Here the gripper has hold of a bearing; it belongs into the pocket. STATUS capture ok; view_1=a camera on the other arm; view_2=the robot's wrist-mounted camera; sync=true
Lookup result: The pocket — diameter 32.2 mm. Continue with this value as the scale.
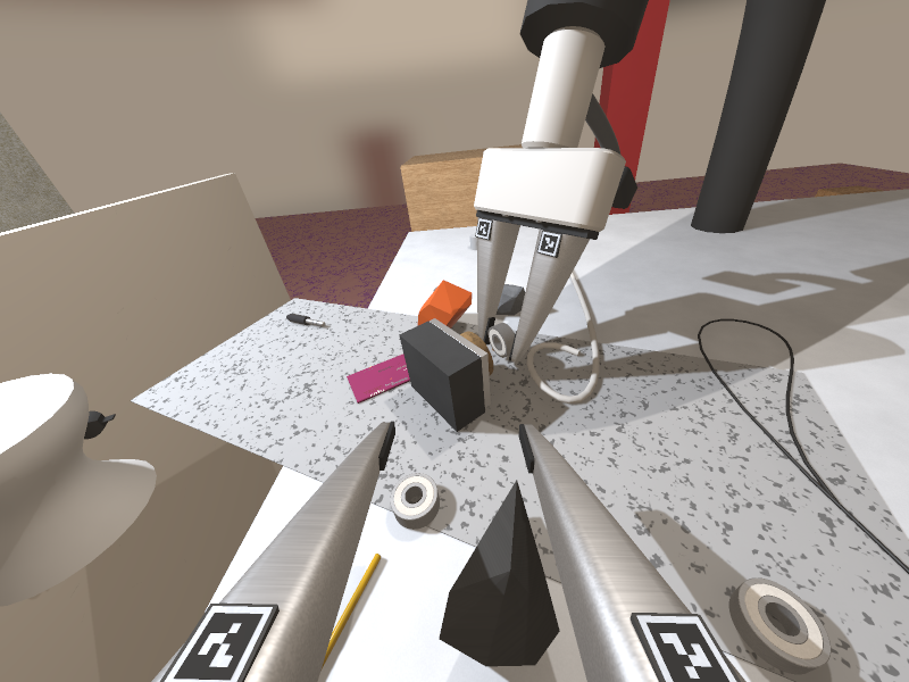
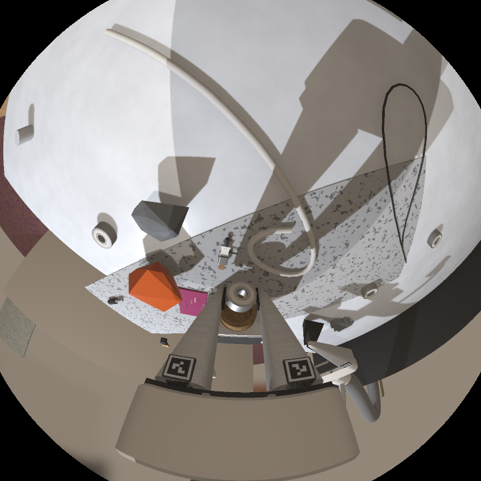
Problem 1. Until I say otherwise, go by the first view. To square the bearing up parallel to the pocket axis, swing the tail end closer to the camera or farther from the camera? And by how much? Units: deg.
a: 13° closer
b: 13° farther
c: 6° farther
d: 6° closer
c
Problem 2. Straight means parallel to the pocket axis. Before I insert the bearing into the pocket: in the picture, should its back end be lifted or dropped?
Lifted
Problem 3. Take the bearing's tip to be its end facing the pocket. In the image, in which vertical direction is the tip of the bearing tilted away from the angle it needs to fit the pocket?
Up
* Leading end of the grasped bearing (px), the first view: (497, 342)
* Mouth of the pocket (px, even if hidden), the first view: (476, 354)
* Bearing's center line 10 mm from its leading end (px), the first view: (505, 338)
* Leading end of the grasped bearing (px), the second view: (239, 299)
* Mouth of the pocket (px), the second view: (238, 309)
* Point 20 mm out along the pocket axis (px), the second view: (239, 301)
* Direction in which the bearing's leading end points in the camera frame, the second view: [-0.22, 0.74, 0.63]
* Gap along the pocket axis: 25 mm
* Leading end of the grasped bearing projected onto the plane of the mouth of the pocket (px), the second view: (238, 309)
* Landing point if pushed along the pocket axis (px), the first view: (476, 354)
